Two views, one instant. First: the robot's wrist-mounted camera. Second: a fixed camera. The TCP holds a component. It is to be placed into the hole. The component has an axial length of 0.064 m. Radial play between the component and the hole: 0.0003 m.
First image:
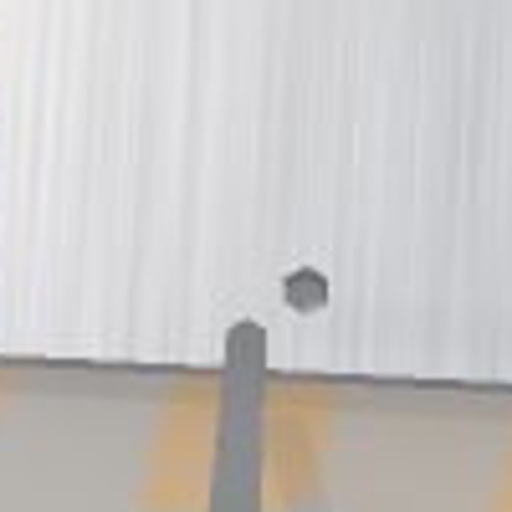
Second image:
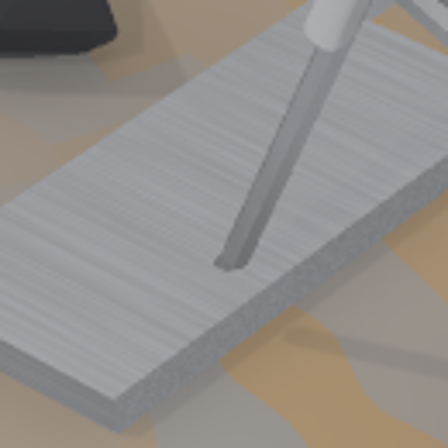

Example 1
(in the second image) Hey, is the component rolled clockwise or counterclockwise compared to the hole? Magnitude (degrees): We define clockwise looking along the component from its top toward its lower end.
Hard to tell from this view: probably between 18° clockwise and 10° counterclockwise. I'd look again from closer, or from another side.

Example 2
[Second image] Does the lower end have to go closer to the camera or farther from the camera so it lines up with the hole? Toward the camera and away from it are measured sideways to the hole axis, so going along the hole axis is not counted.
Farther

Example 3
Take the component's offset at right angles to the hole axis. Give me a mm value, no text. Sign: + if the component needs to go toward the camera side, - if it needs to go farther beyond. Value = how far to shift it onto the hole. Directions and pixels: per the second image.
-8.0

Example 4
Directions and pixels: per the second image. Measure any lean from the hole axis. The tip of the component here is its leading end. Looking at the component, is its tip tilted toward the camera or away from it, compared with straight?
away

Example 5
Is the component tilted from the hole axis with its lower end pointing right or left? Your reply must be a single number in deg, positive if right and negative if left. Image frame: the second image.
-18
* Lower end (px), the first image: (247, 339)
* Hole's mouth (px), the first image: (306, 290)
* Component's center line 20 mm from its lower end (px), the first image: (242, 404)
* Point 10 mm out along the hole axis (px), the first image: (309, 268)
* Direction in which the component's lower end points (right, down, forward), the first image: [0.00, -0.37, 0.93]
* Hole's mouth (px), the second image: (230, 261)
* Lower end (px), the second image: (235, 256)
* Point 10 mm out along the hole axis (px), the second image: (225, 201)
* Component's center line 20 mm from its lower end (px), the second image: (276, 168)
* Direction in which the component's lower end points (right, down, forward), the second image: [-0.34, 0.46, 0.82]
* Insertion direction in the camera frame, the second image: [0.00, 0.71, 0.70]
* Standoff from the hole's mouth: 6.8 mm
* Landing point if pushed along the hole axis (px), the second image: (238, 297)
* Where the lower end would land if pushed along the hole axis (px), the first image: (246, 352)
